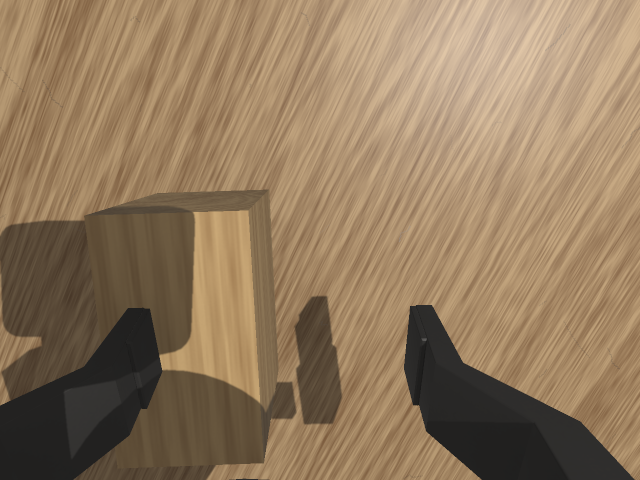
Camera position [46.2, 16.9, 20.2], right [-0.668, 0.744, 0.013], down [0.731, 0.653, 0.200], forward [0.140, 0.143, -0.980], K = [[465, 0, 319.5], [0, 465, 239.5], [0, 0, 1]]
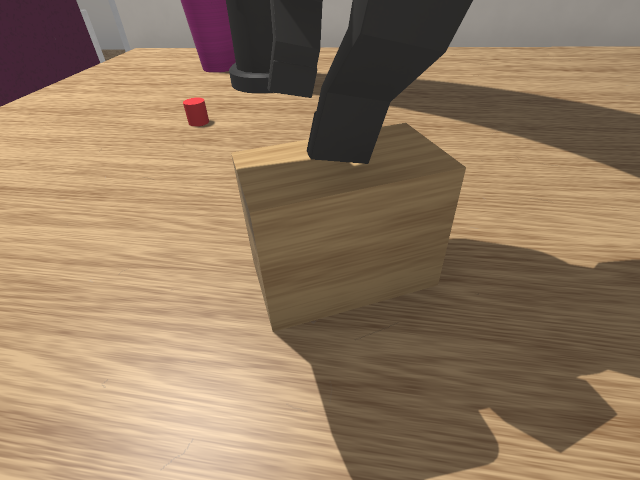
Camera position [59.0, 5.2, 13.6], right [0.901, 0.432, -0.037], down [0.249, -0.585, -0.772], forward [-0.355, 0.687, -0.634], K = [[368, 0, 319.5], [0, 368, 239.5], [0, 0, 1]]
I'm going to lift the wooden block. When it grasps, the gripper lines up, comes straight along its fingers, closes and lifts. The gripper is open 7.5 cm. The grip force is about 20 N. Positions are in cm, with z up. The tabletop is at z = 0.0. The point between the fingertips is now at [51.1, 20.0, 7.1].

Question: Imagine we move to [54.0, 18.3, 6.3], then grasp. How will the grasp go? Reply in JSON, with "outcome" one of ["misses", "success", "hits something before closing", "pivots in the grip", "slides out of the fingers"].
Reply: {"outcome": "success"}

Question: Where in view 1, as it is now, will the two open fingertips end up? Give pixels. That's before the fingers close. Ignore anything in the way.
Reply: [69, 359] and [303, 356]
